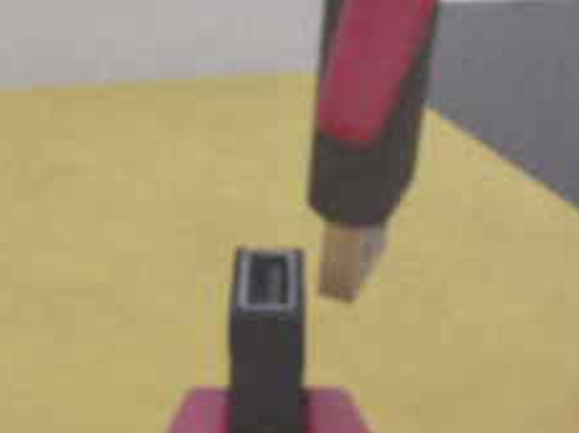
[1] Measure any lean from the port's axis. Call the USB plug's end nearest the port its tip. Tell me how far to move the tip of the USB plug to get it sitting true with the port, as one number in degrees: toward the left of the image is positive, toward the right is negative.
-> -4°
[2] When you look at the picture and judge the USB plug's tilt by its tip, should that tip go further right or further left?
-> The tip should go further right.
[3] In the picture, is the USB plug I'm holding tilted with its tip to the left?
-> Yes
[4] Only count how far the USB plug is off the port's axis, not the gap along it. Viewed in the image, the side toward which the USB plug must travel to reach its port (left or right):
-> Left
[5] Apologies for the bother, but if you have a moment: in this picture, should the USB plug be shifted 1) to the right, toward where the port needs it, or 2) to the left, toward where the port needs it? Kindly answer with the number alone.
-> 2
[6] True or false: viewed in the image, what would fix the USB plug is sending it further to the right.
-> False
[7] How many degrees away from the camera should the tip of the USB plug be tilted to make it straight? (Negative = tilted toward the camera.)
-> -11°
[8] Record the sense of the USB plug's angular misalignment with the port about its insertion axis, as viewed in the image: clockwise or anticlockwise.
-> clockwise
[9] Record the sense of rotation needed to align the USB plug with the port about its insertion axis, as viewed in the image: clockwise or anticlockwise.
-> anticlockwise
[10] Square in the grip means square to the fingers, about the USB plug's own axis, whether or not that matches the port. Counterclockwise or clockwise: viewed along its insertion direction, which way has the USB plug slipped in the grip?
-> It has slipped clockwise in the grip.
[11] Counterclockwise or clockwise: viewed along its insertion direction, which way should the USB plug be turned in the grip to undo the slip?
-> It should be turned counterclockwise in the grip.
